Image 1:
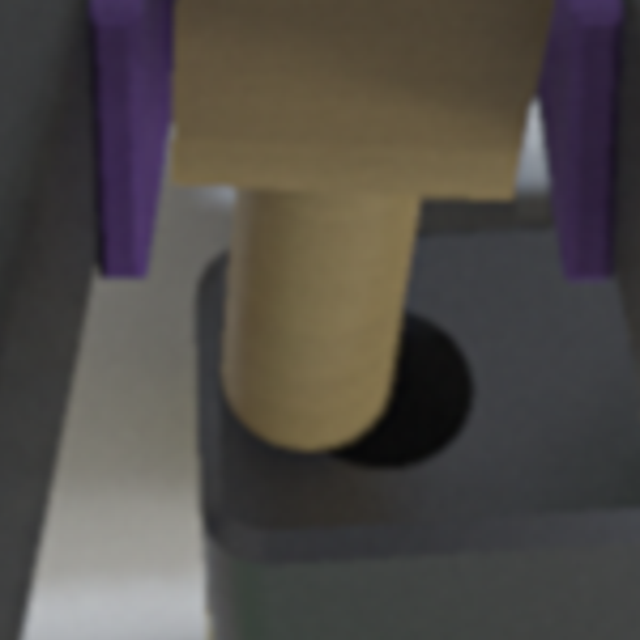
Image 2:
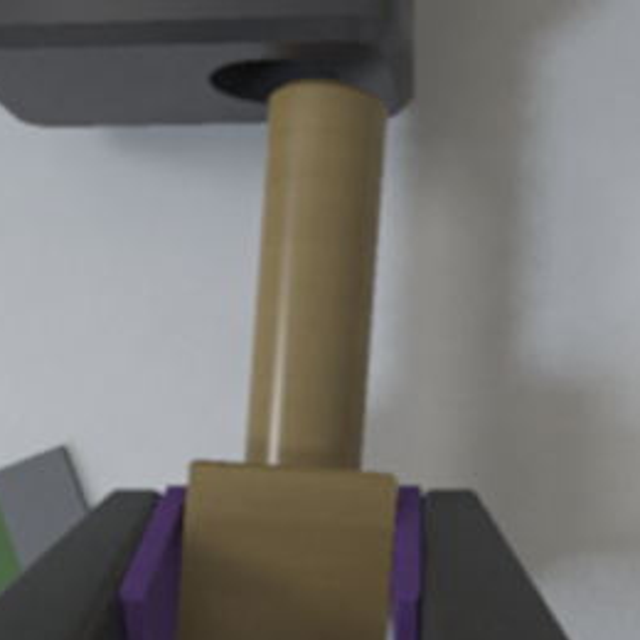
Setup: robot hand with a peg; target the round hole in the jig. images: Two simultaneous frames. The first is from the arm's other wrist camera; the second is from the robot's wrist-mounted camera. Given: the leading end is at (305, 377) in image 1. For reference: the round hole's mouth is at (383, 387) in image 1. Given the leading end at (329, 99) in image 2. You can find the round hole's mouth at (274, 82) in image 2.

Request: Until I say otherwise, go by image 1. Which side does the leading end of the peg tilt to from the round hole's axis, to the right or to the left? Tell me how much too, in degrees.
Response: 4° left
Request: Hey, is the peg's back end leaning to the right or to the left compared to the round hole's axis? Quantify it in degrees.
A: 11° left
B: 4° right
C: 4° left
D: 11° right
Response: B
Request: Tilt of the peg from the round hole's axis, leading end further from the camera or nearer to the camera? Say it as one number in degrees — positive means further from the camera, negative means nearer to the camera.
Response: +1
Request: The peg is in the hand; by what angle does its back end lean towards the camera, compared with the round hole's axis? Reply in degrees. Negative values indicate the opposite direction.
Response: +1
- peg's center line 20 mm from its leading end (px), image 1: (325, 204)
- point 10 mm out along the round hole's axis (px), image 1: (385, 303)
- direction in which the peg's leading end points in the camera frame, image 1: [-0.07, 0.71, 0.70]
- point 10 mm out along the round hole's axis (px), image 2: (274, 193)
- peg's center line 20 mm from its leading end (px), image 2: (313, 319)
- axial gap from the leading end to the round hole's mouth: 0.0016 m
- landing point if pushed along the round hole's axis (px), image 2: (329, 81)
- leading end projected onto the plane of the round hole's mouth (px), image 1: (305, 389)
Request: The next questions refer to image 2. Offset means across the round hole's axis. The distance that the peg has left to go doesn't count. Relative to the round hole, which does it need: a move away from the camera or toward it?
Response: away
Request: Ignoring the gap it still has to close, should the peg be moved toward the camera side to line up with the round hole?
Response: No
